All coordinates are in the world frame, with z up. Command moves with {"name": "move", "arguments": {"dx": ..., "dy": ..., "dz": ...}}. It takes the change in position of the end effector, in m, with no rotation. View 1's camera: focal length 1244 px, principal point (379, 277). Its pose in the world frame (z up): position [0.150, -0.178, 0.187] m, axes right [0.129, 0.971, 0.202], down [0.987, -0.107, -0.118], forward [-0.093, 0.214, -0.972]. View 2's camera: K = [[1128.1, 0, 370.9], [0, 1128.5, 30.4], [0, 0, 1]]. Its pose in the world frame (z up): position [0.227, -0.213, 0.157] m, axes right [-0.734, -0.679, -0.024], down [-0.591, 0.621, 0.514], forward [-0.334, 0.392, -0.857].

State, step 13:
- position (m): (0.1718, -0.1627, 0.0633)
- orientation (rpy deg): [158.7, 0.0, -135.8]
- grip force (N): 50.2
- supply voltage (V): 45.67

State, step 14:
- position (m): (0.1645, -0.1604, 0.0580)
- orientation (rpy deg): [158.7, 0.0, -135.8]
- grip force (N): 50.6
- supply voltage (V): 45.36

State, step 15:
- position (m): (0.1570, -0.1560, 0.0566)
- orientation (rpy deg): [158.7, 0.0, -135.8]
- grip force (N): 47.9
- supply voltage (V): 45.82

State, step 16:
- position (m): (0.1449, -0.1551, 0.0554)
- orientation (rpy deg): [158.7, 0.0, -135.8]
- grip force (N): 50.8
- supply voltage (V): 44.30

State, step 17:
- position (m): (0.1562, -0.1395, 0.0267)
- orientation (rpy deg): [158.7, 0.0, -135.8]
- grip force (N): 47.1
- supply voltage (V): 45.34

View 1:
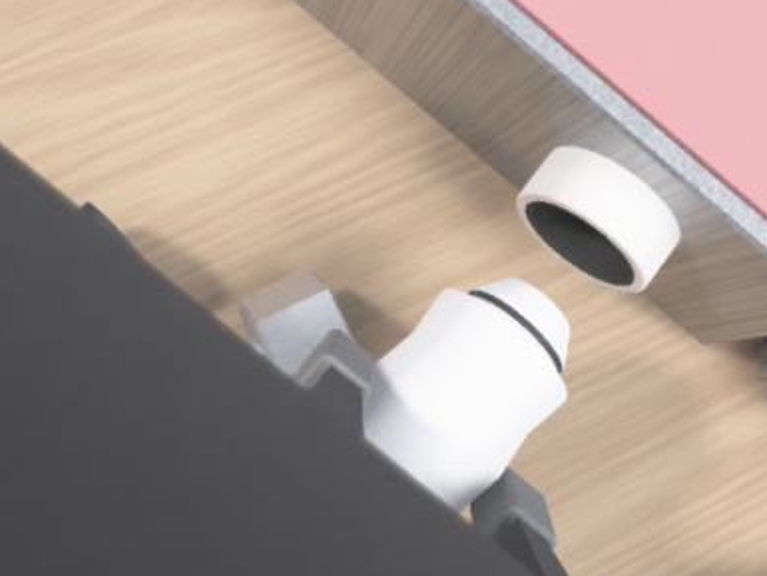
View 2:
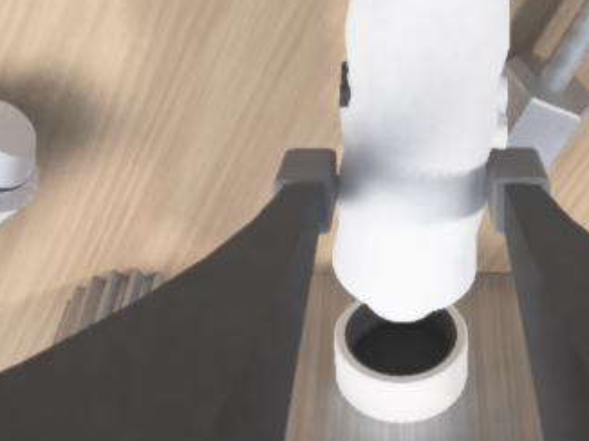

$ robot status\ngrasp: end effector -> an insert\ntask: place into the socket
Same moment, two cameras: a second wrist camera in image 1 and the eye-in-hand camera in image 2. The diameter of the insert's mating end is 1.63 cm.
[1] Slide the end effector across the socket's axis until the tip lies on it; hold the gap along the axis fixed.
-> {"name": "move", "arguments": {"dx": 0.0001, "dy": 0.0001, "dz": -0.0037}}
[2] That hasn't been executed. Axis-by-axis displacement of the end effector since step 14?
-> (-0.0083, 0.0209, -0.0313)
